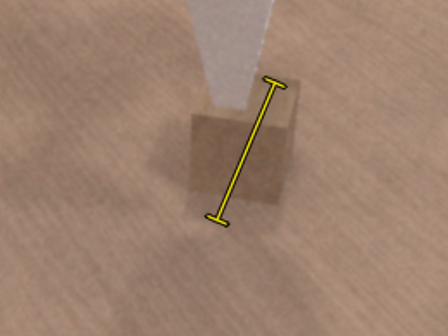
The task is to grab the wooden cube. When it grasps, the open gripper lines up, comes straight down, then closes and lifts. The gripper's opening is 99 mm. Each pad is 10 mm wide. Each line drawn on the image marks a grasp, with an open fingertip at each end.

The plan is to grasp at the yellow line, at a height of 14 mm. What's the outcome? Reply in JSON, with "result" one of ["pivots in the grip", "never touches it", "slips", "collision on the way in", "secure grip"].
{"result": "secure grip"}
